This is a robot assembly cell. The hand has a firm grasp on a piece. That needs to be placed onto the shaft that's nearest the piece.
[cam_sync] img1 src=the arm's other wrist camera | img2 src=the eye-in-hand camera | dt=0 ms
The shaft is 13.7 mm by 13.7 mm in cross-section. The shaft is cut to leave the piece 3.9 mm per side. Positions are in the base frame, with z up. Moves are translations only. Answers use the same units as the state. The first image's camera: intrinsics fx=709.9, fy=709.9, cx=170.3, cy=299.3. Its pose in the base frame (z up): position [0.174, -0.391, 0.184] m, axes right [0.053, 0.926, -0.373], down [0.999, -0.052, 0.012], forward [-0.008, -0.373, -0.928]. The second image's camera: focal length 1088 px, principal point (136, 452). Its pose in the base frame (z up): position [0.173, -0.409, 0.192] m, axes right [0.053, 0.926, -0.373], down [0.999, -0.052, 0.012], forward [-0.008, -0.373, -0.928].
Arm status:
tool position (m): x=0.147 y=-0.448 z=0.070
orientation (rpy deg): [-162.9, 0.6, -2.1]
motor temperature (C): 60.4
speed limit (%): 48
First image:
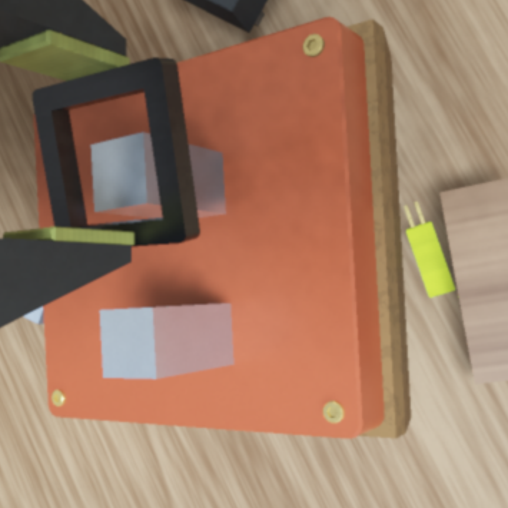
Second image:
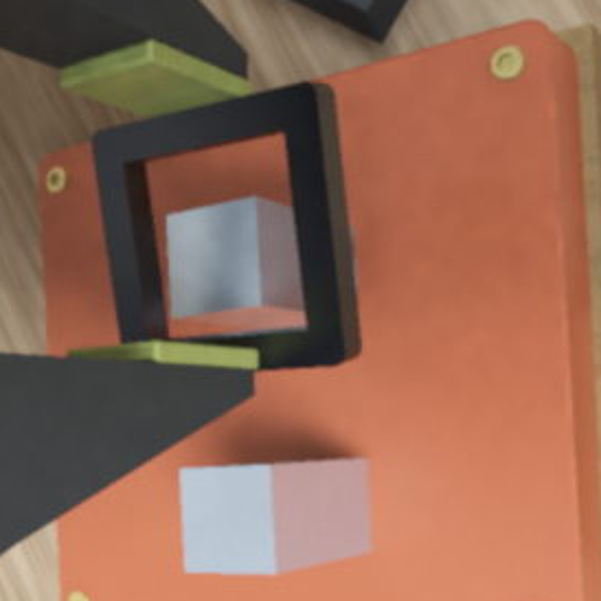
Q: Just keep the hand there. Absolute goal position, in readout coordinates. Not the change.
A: x=0.147 y=-0.448 z=0.070
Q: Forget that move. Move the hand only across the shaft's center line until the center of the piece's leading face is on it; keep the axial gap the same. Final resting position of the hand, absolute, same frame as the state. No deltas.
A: x=0.147 y=-0.456 z=0.068
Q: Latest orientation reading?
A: [-162.9, 0.6, -2.1]
